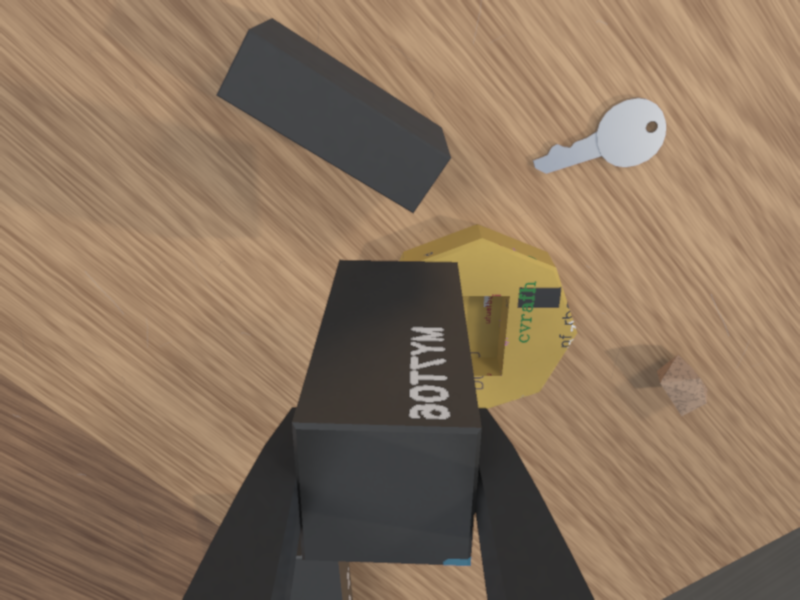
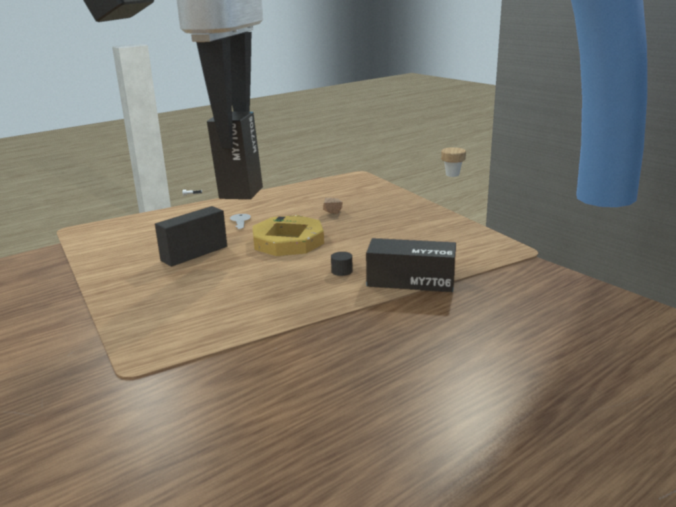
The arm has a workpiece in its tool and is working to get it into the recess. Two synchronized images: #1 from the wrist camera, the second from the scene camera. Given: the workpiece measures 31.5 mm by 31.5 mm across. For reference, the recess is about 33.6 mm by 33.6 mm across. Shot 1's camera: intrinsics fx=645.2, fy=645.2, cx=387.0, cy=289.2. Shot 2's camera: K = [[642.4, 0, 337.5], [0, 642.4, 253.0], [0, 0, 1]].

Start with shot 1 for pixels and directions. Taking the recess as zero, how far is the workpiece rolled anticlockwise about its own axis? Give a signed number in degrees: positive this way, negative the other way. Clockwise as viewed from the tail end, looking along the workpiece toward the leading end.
0

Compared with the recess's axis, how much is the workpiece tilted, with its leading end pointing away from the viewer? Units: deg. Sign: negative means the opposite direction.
+2

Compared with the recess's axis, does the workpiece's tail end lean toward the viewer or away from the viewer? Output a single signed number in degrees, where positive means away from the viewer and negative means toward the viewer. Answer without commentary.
-2

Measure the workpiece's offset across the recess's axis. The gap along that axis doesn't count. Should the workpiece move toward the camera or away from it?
away

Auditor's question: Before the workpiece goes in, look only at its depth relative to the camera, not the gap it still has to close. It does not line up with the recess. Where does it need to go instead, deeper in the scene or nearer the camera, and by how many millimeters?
Deeper in the scene, 37 mm

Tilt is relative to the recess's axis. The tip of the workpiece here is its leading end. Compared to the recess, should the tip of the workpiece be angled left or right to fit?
Left.
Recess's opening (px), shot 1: [459, 337]
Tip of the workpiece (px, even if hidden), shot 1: [397, 312]
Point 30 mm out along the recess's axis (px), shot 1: [468, 386]
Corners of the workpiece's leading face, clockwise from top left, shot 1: [342, 261], [454, 263], [449, 360], [345, 357]
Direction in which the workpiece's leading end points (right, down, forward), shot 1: [0.04, -0.42, 0.90]
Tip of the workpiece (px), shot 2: [241, 193]
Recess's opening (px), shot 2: [286, 229]
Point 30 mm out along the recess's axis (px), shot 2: [285, 200]
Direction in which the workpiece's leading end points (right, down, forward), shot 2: [0.07, 0.90, 0.43]
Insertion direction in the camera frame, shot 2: [0.03, 0.91, 0.41]
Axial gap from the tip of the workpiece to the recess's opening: 43 mm
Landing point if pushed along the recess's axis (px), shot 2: [245, 236]
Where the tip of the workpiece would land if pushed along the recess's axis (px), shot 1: [396, 250]
